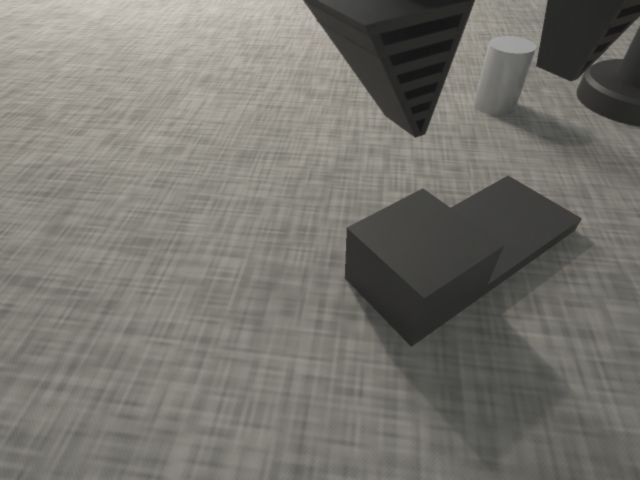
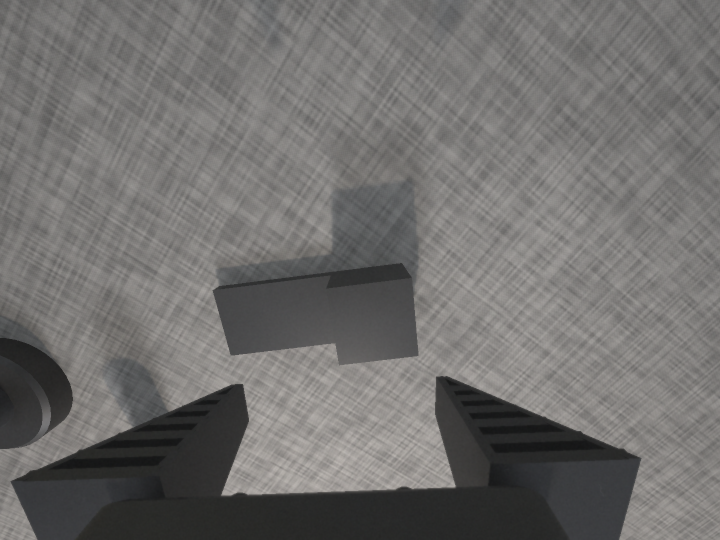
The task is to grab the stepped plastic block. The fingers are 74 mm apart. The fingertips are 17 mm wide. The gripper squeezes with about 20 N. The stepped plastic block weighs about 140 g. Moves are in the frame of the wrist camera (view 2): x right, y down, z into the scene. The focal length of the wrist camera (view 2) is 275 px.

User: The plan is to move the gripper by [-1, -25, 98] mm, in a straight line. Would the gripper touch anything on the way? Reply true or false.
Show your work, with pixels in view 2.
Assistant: Path of the gripper's tip: [340, 398] to [349, 303]
Height above the table: 106 mm to 6 mm
After 68 mm, a finger hits the stepped plastic block at [406, 308].
Answer: true
